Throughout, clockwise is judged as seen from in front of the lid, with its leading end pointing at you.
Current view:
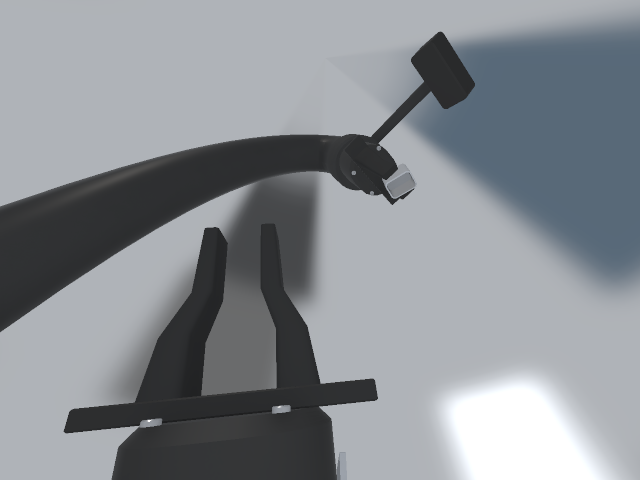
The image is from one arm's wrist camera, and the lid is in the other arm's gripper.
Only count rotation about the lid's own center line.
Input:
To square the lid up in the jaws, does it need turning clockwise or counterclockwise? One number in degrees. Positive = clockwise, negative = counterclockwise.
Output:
-8

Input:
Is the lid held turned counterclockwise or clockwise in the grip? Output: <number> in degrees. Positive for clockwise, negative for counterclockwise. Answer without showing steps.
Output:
8
